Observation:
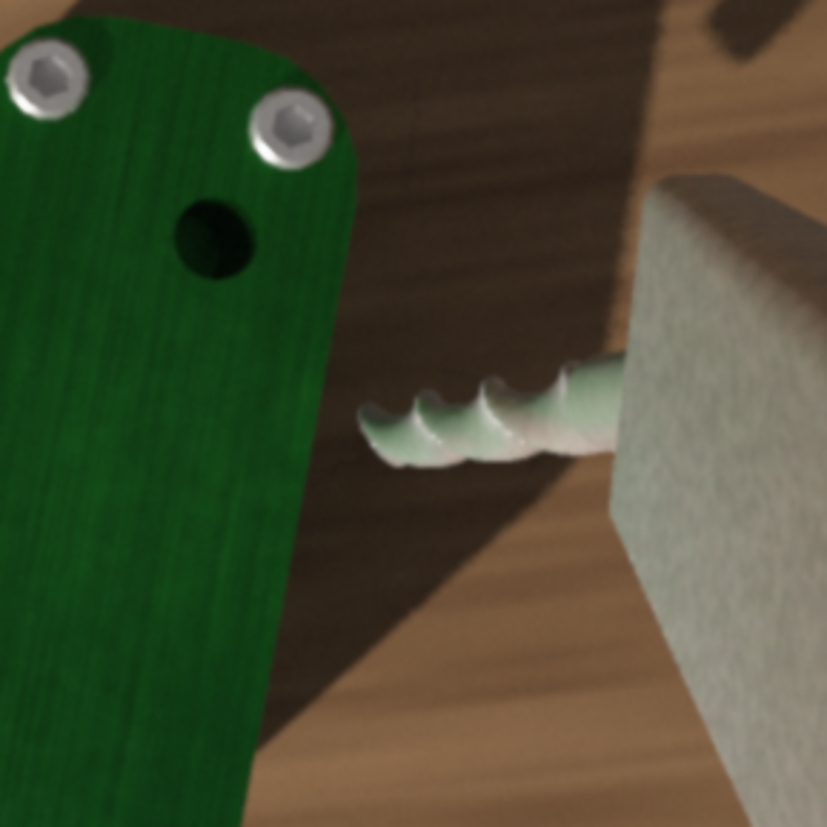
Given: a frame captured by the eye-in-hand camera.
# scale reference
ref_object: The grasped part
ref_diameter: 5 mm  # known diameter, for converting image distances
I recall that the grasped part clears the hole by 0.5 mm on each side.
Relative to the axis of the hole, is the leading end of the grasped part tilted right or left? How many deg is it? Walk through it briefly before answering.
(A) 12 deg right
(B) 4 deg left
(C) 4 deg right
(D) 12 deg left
Leading end at (383, 434)
30 mm back along its center line: (542, 412)
If it were straight, that would be at (508, 448)
The difference has a component of 35.6 px right
At about 18.4 px/mm, that's 35.6 / 18.4 = 1.9 mm
Its rear end leans asin(1.9 / 30) = 4° that way, so its leading end points left
So: B
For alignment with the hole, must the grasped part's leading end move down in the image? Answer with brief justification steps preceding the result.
Leading end at (383, 434), hole at (215, 238)
Gap along the axis ≈ 0.3 mm
Pushed straight in, it lands at (382, 434)
Its miss has a component of 196.3 px down in the image
Scale that way ≈ 14.44 px/mm
Offset = 196.3 / 14.44 = 13.6 mm
So: No
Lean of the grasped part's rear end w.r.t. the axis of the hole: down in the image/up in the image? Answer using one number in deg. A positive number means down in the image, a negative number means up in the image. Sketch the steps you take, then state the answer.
Leading end at (383, 434)
30 mm back along its center line: (542, 412)
If it were straight, that would be at (508, 448)
The difference has a component of 36.6 px up in the image
At about 18.28 px/mm, that's 36.6 / 18.28 = 2.0 mm
Its rear end leans asin(2.0 / 30) = 4° that way, so its leading end points down in the image
So: -4
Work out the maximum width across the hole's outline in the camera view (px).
85
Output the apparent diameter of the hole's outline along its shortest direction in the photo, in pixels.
82
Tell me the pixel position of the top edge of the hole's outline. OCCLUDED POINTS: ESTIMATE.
(214, 196)
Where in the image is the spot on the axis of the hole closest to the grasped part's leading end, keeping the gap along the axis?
(216, 237)
